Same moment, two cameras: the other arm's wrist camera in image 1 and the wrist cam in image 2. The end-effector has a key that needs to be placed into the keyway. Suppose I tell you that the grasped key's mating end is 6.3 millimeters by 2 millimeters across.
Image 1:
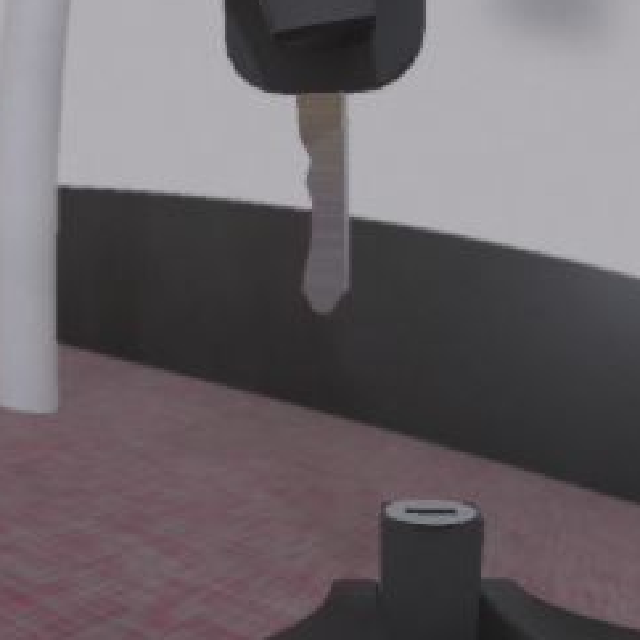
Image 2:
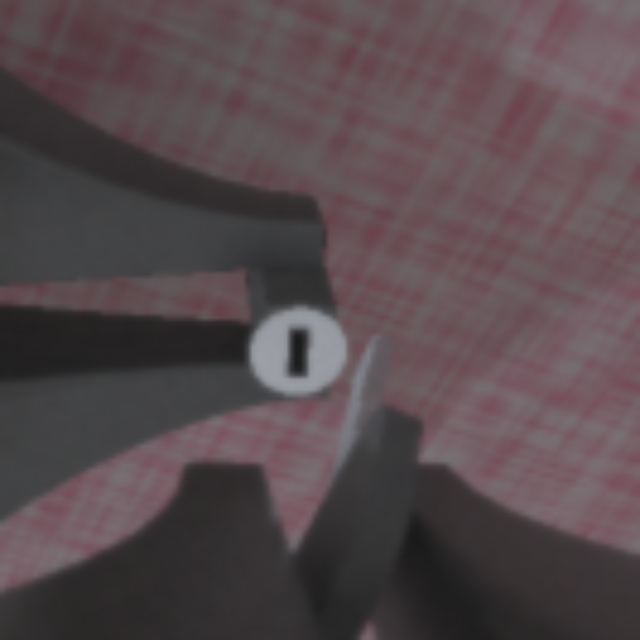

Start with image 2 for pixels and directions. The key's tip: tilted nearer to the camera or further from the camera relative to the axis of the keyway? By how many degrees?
further, 4°
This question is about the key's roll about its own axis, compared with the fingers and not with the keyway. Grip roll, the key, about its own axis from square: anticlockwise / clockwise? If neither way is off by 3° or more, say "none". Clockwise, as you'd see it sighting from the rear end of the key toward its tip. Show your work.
Across its tip, its midline runs from (370, 341) to (388, 349)
Square in the fingers, that would run from (369, 344) to (389, 346)
So it's rolled about 19° clockwise
So: clockwise
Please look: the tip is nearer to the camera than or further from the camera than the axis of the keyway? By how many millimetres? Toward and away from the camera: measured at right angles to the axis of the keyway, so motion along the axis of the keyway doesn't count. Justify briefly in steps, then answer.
Image 2: tip at (379, 345), keyway at (298, 352)
Image 1: tip at (324, 311), keyway at (430, 511)
Let g be the gap along the axis, d the offset away from image 2's camera, and s the offset to the right in image 2
s ≈ 9.1 mm
In image 2 it looks 0.9 mm out along the axis: 0.46 g + 0.88 d - 0.05 s = 0.9
In image 1 it looks 26.3 mm out along the axis: 0.96 g + 0.11 d + 0.24 s = 26.3
Solving: g = 26.5 mm, d = -12.3 mm
So: nearer, 12.3 mm
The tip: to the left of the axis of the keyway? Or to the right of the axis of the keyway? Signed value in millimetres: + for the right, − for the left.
9.1
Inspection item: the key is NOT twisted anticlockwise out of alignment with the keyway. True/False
True
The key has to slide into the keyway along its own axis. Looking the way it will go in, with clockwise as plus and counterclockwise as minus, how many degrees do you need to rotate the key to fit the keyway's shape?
-19°
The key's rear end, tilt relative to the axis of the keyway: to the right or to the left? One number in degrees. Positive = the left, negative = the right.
13
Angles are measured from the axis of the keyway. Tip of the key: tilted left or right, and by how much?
Right by 13°
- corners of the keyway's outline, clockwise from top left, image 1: (404, 508), (454, 508), (457, 514), (405, 514)
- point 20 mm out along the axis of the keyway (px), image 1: (434, 361)
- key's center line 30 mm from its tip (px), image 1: (321, 87)
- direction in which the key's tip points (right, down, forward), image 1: [0.01, 0.88, 0.47]
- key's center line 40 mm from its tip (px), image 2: (327, 570)
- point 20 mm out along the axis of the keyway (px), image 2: (314, 432)
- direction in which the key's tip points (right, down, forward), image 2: [0.25, -0.36, 0.90]
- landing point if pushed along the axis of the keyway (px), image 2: (347, 248)
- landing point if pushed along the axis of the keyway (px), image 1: (324, 501)
